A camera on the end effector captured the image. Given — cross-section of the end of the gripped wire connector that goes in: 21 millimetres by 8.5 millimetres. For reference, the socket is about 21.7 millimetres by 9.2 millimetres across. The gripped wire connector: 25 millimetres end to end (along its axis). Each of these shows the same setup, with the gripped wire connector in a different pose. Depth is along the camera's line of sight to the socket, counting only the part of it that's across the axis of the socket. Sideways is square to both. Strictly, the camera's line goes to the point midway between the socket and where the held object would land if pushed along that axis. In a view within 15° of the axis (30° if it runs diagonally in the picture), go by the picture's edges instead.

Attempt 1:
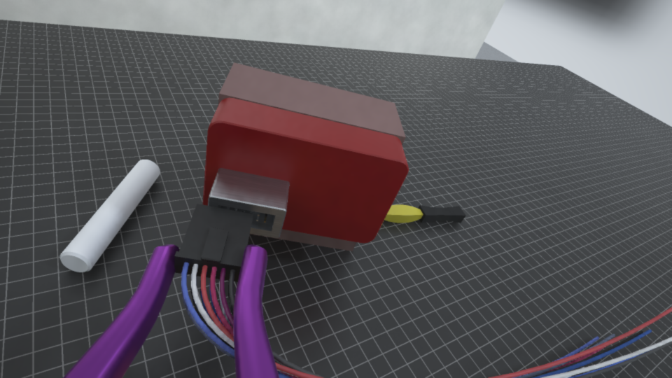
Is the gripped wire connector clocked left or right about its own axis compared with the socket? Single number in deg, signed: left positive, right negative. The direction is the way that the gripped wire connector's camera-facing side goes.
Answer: -1
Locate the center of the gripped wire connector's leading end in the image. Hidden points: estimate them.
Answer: (224, 216)
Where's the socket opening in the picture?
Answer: (245, 218)
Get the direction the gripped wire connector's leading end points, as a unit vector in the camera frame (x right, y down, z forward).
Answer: [-0.01, -0.66, 0.75]

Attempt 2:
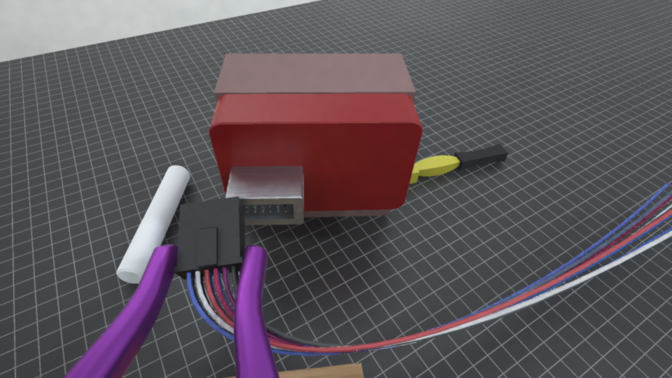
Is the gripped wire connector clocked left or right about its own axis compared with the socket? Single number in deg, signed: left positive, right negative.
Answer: 5
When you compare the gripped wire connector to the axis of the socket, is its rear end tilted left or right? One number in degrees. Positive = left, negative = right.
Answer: -9
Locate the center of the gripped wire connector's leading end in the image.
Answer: (212, 205)
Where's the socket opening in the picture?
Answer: (265, 212)
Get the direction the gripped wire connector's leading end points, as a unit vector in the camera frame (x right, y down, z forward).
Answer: [-0.14, -0.87, 0.47]

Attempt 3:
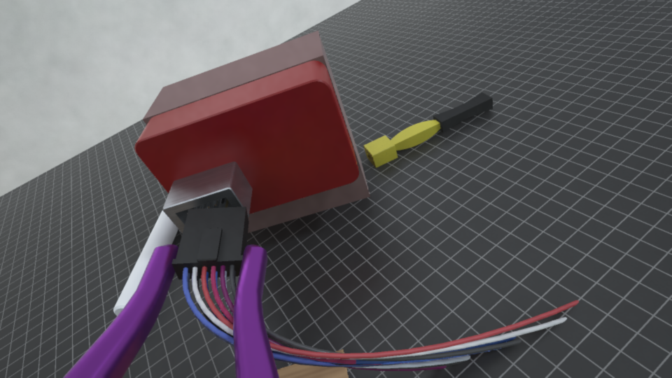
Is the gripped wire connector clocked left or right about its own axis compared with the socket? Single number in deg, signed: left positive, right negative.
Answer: -19
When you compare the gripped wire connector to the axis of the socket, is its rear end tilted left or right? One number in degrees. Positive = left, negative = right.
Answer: -2
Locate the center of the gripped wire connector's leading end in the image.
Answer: (219, 215)
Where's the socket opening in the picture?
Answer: (206, 213)
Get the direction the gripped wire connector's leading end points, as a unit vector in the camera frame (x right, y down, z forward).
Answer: [-0.09, -0.69, 0.72]

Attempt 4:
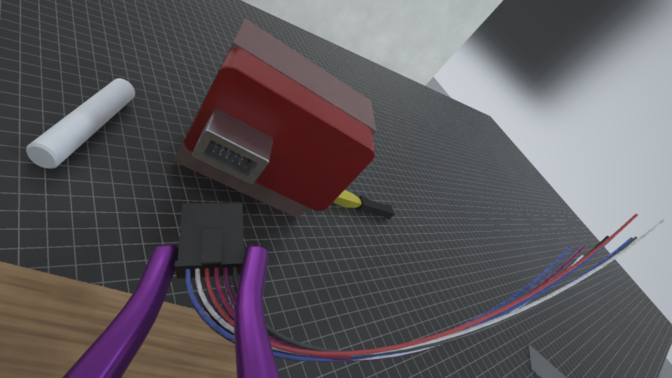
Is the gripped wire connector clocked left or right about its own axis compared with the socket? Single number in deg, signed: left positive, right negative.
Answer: 22
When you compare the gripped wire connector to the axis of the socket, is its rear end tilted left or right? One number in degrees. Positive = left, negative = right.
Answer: -13
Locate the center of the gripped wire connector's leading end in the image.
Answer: (213, 209)
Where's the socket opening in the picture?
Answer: (230, 159)
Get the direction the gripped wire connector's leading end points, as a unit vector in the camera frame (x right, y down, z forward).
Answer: [-0.17, -0.79, 0.59]

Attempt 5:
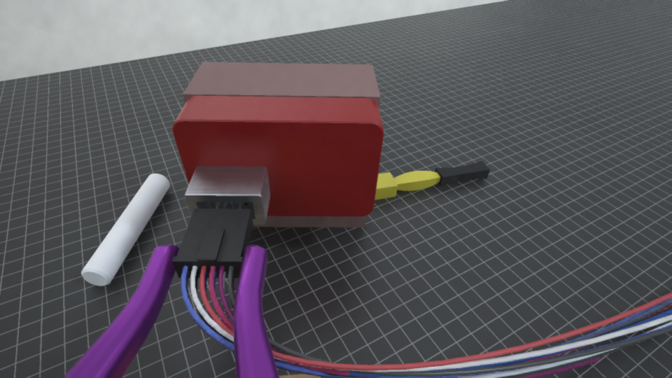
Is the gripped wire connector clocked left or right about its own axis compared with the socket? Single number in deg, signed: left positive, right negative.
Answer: 0
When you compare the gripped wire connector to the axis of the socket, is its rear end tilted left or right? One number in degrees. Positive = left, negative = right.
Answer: 0
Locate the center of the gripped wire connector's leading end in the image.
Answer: (224, 216)
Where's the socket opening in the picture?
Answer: (226, 210)
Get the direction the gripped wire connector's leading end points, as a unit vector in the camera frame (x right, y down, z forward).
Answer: [-0.01, -0.66, 0.75]

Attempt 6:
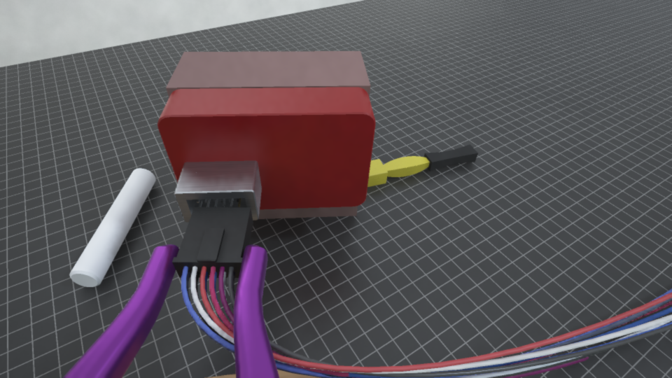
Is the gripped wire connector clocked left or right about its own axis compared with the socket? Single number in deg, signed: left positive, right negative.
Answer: 0
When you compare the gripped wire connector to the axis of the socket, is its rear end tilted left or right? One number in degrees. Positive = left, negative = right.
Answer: 3
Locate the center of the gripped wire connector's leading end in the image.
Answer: (224, 214)
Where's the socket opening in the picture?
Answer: (218, 207)
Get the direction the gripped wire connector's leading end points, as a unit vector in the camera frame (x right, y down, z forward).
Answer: [-0.01, -0.70, 0.72]

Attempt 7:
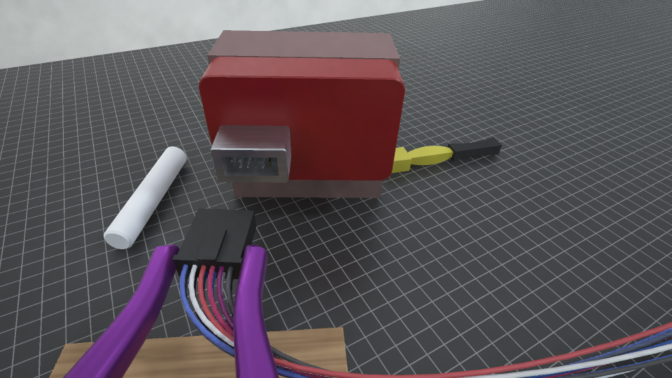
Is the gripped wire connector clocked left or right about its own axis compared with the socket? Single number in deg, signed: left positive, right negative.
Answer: 0
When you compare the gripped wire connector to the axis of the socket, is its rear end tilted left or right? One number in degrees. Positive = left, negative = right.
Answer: 3
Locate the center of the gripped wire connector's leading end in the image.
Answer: (228, 216)
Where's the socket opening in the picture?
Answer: (250, 166)
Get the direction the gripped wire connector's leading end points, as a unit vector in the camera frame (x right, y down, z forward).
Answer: [0.04, -0.65, 0.76]
